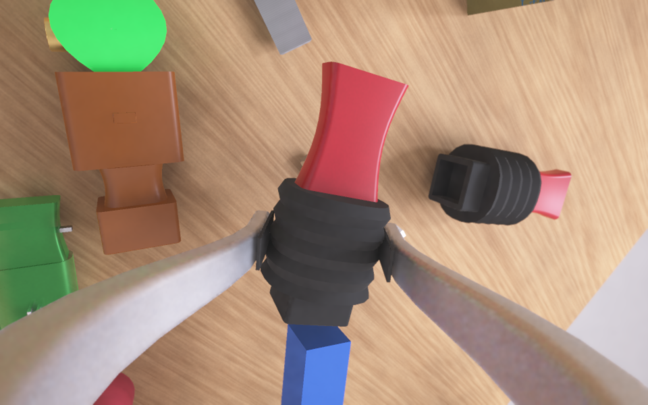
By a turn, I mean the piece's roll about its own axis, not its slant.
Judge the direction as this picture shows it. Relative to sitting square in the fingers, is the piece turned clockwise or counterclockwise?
counterclockwise
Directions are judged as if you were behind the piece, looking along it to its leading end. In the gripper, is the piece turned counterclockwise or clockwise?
counterclockwise
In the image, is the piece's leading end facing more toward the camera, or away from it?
away
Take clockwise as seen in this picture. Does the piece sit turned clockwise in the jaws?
no
